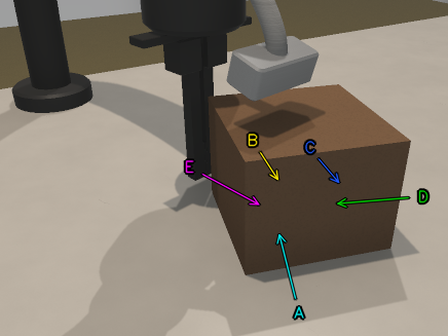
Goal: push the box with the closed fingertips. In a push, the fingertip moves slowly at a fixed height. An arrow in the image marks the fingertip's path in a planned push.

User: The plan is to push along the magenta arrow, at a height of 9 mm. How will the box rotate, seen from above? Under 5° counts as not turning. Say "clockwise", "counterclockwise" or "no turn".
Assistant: counterclockwise

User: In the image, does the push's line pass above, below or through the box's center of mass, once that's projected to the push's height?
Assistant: Below it

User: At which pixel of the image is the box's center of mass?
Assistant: (296, 170)

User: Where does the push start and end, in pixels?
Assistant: From (202, 174) to (258, 204)
